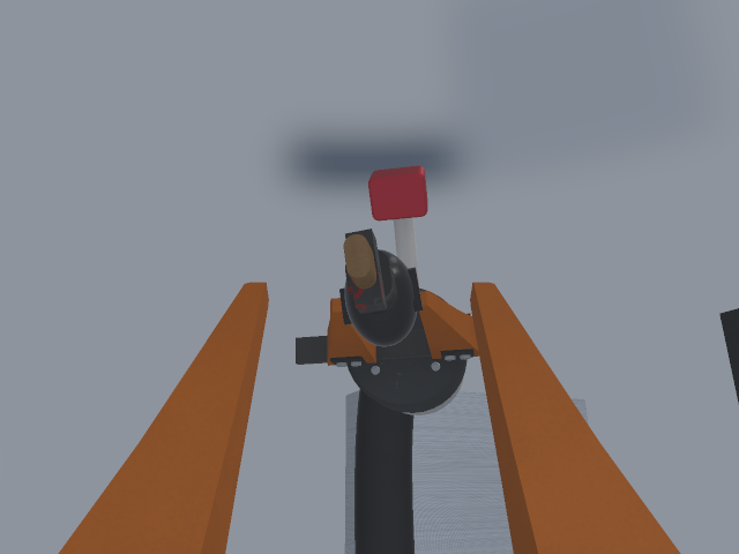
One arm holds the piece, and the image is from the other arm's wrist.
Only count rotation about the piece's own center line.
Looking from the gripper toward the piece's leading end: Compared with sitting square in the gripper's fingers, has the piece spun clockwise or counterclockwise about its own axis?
clockwise
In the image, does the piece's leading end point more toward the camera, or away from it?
toward
